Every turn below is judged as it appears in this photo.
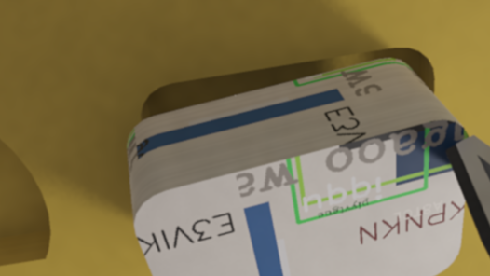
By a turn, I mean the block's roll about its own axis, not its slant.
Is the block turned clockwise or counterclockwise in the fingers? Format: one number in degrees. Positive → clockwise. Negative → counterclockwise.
24
